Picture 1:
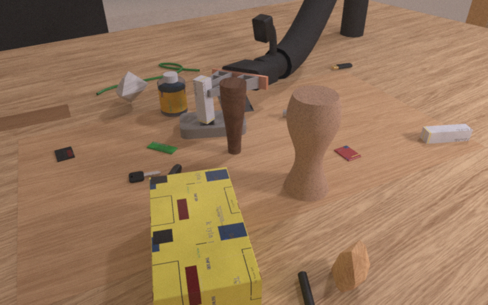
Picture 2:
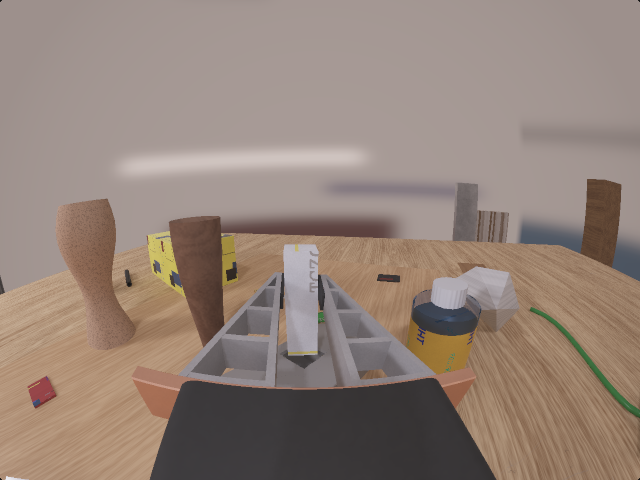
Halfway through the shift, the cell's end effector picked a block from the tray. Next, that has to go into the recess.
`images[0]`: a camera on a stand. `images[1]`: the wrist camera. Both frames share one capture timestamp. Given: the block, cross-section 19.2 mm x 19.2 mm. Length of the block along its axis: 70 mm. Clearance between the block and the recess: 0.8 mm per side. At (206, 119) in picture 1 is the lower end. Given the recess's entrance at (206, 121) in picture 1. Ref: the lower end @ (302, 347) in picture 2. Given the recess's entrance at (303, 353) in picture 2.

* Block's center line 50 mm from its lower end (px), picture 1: (203, 90)
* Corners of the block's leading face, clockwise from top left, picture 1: (197, 120), (205, 115), (214, 118), (207, 124)
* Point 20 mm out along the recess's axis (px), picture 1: (206, 110)
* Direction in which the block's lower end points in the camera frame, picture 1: [0.04, 0.83, 0.56]
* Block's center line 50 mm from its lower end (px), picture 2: (300, 279)
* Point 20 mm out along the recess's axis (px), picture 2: (302, 329)
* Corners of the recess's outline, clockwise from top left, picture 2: (281, 353), (303, 341), (324, 352), (303, 367)
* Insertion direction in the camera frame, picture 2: [0.01, 0.98, 0.20]
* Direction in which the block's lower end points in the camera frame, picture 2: [-0.01, 0.98, 0.18]
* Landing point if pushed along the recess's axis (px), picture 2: (302, 351)
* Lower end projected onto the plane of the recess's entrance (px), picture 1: (206, 122)

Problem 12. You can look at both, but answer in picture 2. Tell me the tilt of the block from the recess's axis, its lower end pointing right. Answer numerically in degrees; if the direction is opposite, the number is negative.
-1

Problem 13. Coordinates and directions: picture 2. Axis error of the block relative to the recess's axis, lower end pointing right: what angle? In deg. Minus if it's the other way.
-1

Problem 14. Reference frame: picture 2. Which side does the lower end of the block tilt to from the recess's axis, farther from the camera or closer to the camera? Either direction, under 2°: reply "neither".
neither
